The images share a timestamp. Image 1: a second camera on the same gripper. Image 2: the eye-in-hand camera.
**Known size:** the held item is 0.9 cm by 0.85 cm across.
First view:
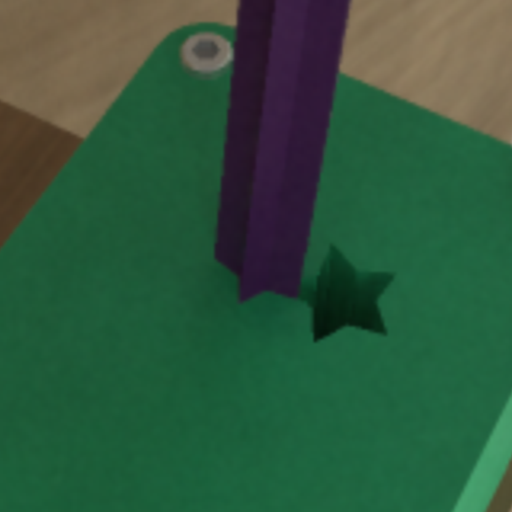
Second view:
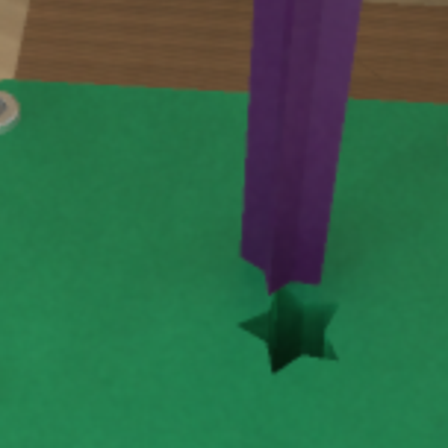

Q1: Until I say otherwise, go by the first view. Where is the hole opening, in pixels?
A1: [342, 295]

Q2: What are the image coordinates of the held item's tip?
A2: [262, 269]

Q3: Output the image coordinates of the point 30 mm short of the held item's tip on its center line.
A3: [290, 66]

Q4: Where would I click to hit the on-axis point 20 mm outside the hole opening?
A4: [357, 169]

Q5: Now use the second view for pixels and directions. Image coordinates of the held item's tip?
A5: [284, 262]

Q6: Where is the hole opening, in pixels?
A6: [293, 328]

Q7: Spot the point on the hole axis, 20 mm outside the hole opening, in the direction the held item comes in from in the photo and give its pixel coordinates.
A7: [301, 218]

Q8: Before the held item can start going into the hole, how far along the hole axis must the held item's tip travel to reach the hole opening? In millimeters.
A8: 0 mm

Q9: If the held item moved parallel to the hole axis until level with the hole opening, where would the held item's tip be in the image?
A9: [284, 263]

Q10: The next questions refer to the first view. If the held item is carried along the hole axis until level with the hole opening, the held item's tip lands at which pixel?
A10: [262, 271]

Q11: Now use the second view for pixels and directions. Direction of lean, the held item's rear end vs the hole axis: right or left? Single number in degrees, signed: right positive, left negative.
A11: 1

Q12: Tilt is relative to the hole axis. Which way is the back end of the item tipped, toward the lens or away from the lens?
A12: Toward the lens

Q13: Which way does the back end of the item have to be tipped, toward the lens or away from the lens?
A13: Away from the lens

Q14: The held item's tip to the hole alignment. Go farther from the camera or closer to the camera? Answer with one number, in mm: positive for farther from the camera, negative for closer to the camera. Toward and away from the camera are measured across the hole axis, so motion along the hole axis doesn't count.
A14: -8

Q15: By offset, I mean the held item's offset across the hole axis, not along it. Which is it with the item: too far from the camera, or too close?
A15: Too far from the camera, 8 mm.

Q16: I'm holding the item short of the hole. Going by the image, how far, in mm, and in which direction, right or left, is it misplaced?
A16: 1 mm, left

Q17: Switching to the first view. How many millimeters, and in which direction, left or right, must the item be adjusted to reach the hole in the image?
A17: 8 mm, right

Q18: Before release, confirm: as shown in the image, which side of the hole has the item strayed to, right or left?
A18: Left

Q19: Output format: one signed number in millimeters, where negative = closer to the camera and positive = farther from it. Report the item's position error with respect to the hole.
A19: 2

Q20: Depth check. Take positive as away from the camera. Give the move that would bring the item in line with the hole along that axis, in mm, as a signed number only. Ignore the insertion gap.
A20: -2
